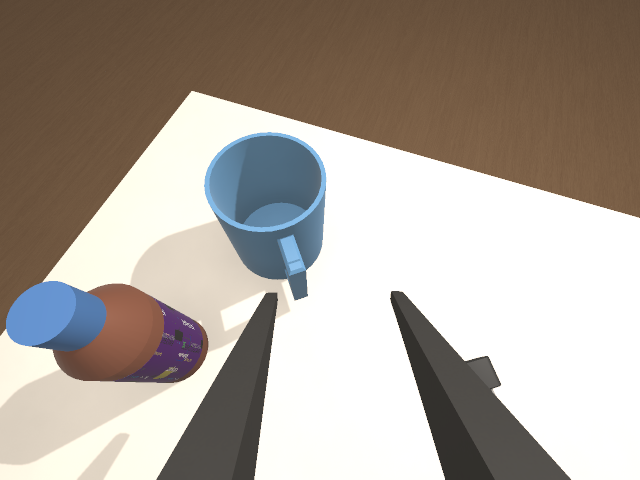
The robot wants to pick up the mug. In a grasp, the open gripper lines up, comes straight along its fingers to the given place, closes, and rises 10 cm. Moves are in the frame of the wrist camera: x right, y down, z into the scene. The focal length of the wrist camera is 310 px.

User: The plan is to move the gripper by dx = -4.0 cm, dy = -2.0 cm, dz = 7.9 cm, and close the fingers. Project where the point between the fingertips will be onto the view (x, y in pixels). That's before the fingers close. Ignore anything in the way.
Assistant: (274, 248)

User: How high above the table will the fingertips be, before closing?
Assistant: 7.4 cm

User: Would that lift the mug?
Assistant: Yes.

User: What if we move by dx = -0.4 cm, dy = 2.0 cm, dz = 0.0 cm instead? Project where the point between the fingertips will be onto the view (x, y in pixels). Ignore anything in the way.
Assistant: (325, 337)

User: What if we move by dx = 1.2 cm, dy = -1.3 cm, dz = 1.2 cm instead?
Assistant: (355, 266)

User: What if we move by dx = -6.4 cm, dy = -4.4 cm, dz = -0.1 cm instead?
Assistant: (198, 202)

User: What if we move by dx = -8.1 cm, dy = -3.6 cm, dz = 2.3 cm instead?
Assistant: (185, 222)
